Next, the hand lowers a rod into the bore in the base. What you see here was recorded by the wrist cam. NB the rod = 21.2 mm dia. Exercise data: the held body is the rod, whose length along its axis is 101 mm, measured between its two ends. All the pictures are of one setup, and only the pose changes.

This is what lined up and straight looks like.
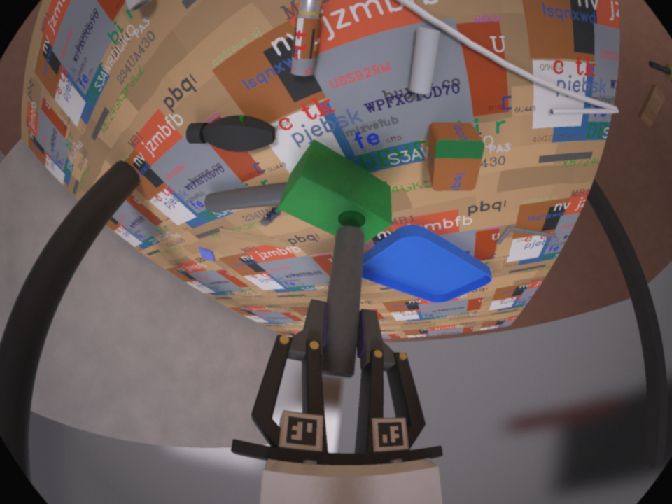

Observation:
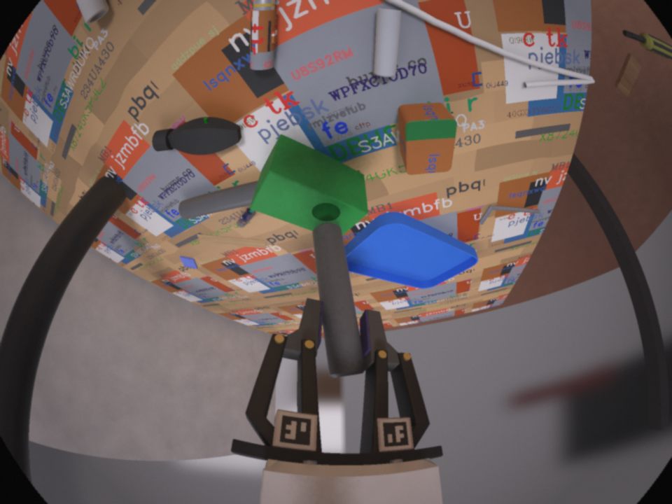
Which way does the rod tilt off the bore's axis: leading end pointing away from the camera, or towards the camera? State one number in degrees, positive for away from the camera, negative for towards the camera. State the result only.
-1
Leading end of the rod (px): (326, 229)
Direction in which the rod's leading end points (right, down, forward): [-0.15, -0.86, 0.50]
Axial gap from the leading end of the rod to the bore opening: 13.6 mm

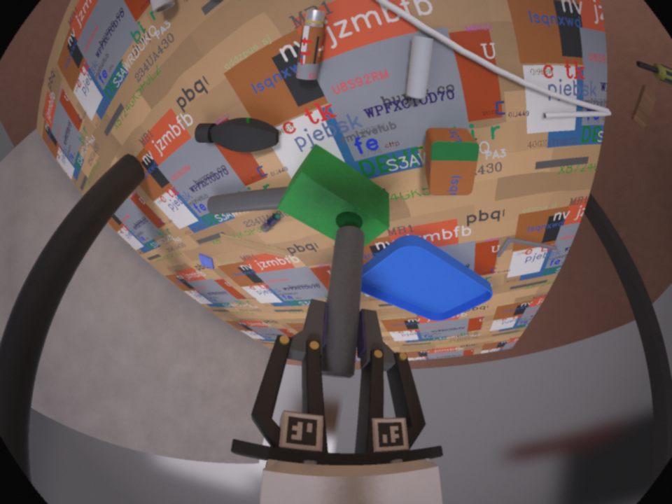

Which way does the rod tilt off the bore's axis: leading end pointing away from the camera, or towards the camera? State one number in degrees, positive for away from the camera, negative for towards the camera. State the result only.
-6
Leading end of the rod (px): (350, 232)
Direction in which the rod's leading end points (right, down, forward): [0.10, -0.83, 0.55]
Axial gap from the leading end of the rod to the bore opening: 12.6 mm

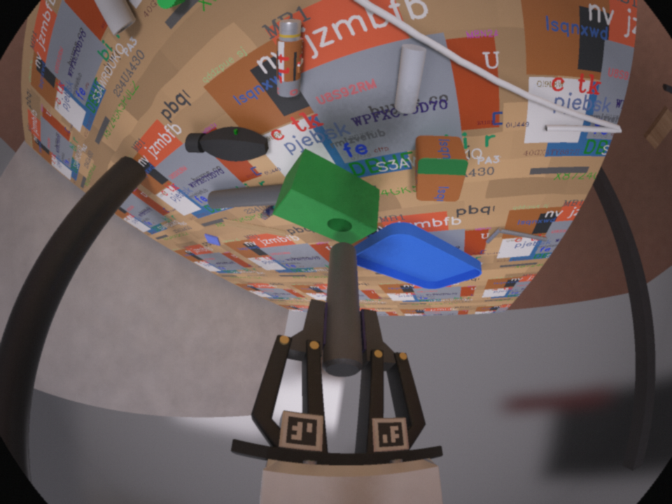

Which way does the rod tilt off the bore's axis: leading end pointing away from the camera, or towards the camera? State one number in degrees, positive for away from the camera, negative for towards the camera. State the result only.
28
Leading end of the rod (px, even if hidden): (343, 251)
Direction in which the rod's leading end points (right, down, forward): [0.01, -0.59, 0.80]
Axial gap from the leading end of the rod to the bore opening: 23.2 mm

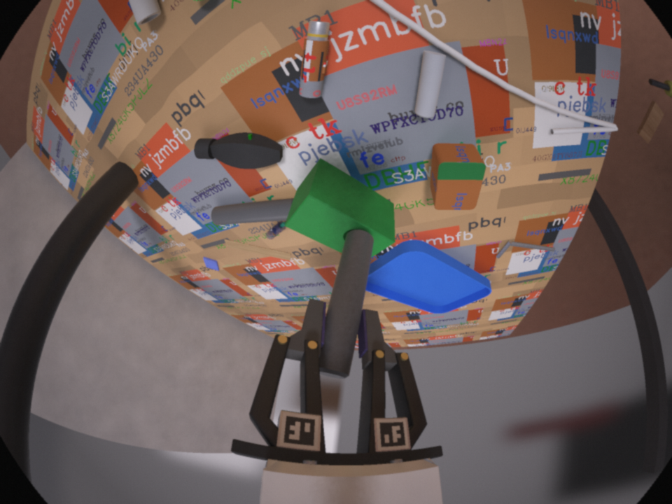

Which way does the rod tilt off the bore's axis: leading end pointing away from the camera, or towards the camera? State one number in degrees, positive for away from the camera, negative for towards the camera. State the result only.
2
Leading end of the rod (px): (360, 237)
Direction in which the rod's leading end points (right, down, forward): [0.20, -0.78, 0.59]
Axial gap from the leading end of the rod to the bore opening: 6.8 mm

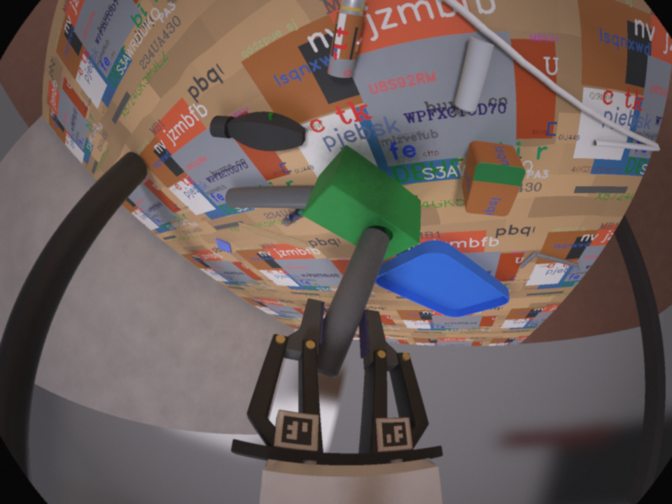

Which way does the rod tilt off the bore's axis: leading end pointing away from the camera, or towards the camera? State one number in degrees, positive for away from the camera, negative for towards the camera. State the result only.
-2
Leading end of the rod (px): (376, 235)
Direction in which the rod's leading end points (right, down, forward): [0.38, -0.80, 0.46]
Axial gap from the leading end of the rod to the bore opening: 2.6 mm

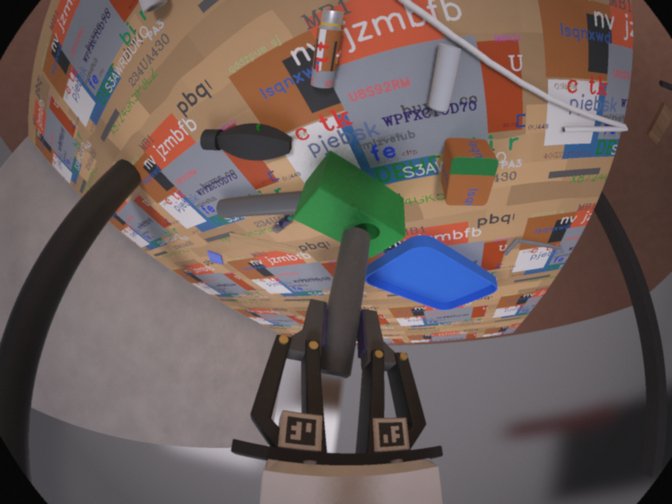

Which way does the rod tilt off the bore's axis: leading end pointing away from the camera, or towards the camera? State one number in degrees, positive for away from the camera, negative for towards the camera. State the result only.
1
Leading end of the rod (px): (356, 234)
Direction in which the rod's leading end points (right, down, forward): [0.16, -0.81, 0.56]
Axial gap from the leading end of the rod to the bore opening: 8.5 mm

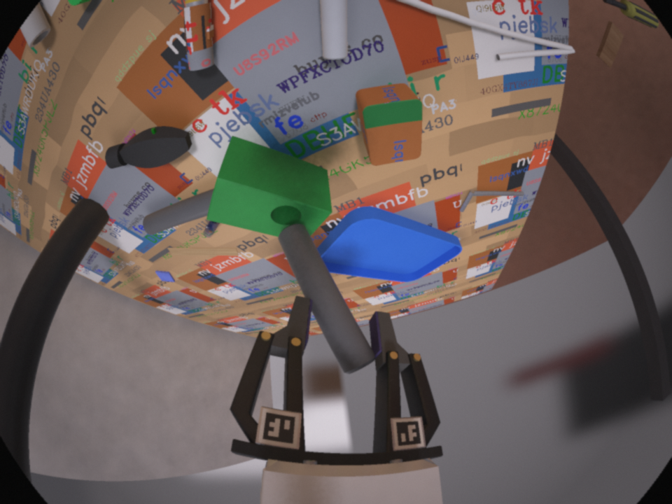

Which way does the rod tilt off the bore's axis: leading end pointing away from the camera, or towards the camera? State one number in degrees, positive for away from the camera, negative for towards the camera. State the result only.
-1
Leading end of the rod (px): (291, 231)
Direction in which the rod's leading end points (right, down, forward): [-0.47, -0.80, 0.37]
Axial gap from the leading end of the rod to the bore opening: 7.0 mm
